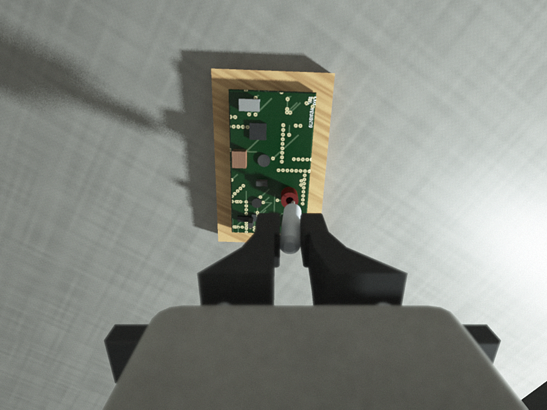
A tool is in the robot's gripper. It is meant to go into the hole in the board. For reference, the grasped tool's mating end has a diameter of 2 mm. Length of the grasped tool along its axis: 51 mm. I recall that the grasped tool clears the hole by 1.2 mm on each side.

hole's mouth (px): [289, 200]
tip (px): [293, 200]
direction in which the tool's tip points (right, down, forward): [0.08, -0.37, 0.93]
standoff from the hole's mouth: 2.0 mm
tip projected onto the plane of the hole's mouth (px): [293, 199]
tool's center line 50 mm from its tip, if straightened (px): [299, 246]
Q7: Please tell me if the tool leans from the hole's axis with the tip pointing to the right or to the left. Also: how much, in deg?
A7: right, 4°
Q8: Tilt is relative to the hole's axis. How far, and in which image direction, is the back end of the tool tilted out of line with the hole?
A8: 4° to the left
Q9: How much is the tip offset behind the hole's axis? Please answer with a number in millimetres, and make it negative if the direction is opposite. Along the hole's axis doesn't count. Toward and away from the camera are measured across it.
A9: -0.6
